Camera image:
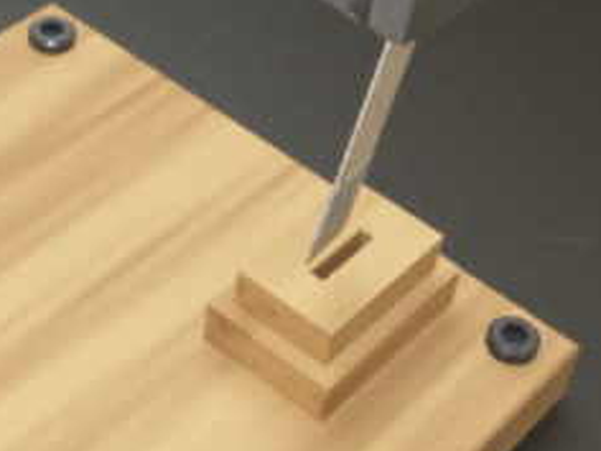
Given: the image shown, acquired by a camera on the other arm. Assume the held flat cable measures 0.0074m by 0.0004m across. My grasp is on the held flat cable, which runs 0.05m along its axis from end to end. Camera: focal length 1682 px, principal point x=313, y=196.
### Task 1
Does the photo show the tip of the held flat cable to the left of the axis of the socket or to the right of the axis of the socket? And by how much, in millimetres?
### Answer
1.9 mm left
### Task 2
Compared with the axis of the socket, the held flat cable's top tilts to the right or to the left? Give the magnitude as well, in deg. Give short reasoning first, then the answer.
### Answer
Lower end at x=324, y=245
20 mm back along its center line: x=381, y=94
If it were straight, that would be at x=351, y=94
The difference has a component of 29.6 px to the right
At about 11.01 px/mm, that's 29.6 / 11.01 = 2.7 mm
Its top leans asin(2.7 / 20) = 8° that way, so its lower end points to the left
Final answer: 8 degrees right
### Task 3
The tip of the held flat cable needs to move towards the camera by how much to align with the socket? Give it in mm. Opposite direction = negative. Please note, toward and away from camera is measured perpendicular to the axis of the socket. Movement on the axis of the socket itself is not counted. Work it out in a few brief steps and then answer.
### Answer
Lower end at x=324, y=245, socket at x=343, y=253
Gap along the axis ≈ 4.5 mm
Pushed straight in, it lands at x=319, y=276
Its miss has a component of 27.6 px nearer to the camera
Scale that way ≈ 7.14 px/mm
Offset = 27.6 / 7.14 = 3.9 mm
Final answer: -3.9
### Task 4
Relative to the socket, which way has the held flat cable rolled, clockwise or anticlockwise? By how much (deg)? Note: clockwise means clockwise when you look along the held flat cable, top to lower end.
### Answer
8 degrees anticlockwise
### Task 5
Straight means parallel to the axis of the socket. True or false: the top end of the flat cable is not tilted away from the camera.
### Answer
False
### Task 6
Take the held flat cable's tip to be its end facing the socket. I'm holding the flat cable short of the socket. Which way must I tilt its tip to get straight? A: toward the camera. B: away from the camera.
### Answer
B
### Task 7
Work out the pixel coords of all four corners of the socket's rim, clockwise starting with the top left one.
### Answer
x=310, y=270, x=362, y=227, x=375, y=235, x=323, y=279
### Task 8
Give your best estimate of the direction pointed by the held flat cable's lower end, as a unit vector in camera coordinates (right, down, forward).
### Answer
[-0.26, 0.71, 0.66]
